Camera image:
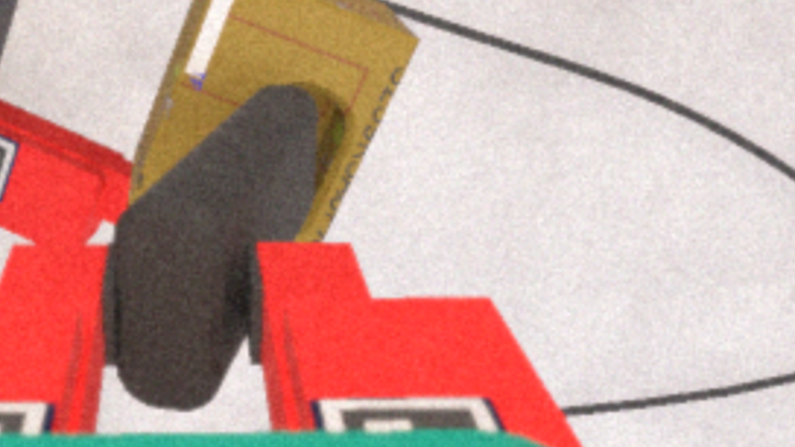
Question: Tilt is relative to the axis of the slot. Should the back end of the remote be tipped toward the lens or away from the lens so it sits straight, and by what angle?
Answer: Away from the lens, 10°

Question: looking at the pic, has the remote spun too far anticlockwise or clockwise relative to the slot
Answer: anticlockwise

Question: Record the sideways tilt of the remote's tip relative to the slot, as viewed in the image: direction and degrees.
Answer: Right, 13°

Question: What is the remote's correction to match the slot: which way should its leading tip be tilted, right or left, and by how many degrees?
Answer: Left, 13 degrees

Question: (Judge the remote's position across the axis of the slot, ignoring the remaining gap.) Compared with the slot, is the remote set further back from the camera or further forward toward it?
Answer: Further forward

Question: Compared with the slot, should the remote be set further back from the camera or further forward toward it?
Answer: Further back
